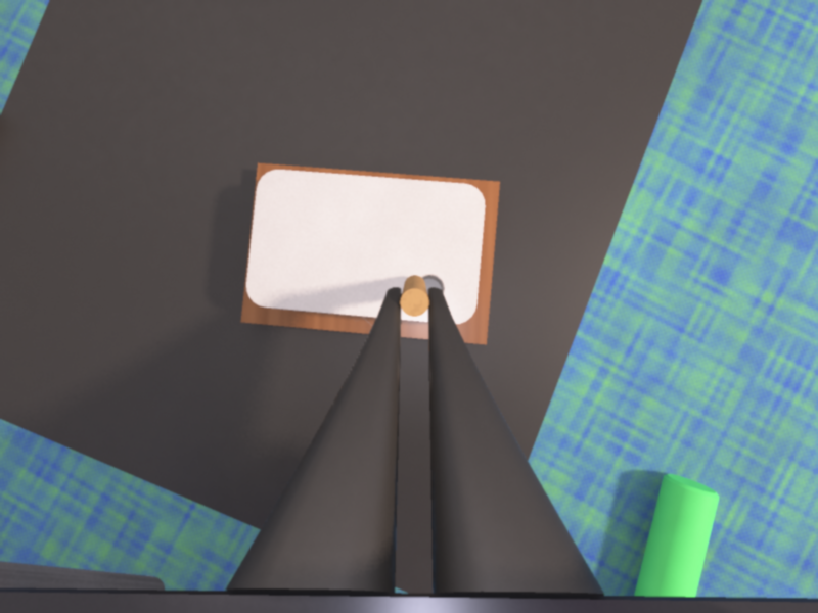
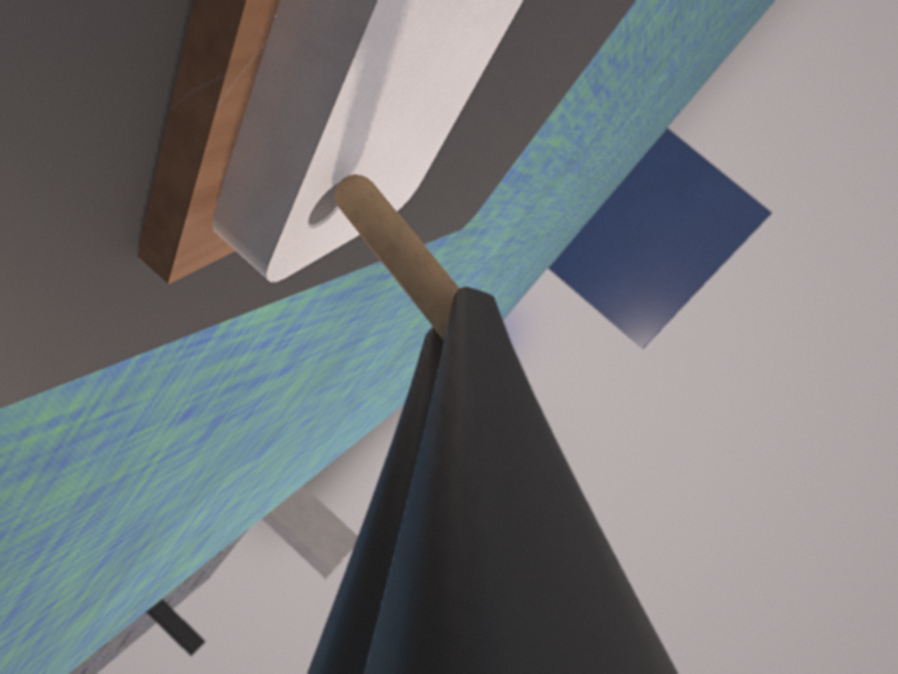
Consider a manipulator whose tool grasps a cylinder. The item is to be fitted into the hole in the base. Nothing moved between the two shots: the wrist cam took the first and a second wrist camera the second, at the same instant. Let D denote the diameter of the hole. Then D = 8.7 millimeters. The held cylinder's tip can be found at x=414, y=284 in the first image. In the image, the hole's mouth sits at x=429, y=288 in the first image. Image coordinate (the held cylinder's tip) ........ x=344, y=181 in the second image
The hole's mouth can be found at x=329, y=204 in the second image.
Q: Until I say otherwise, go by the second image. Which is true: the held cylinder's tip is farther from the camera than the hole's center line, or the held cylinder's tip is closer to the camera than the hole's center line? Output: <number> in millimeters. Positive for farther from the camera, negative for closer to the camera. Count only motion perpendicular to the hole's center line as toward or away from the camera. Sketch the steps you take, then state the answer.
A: Leading end at x=344, y=181, hole at x=329, y=204
Gap along the axis ≈ 0.2 mm
Pushed straight in, it lands at x=343, y=180
Its miss has a component of 5.1 px closer to the camera
Scale that way ≈ 2.28 px/mm
Offset = 5.1 / 2.28 = 2.2 mm
Answer: -2.2
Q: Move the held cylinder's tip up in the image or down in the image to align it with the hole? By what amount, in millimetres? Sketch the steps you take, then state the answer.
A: Leading end at x=344, y=181, hole at x=329, y=204
Gap along the axis ≈ 0.2 mm
Pushed straight in, it lands at x=343, y=180
Its miss has a component of 27.6 px up in the image
Scale that way ≈ 6.52 px/mm
Offset = 27.6 / 6.52 = 4.2 mm
Answer: Down, 4.2 mm
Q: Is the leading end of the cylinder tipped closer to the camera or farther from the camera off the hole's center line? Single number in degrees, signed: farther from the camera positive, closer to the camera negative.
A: 8
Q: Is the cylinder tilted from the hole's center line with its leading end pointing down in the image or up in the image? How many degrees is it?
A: Up, 9 deg
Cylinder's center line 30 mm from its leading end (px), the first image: x=414, y=299
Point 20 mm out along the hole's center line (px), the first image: x=430, y=282
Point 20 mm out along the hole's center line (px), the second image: x=425, y=288
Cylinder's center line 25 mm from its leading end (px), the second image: x=444, y=305
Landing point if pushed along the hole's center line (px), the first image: x=414, y=284
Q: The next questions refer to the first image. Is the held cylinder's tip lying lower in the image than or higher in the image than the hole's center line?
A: Higher
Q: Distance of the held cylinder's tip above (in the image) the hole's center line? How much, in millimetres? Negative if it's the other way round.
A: 1.3
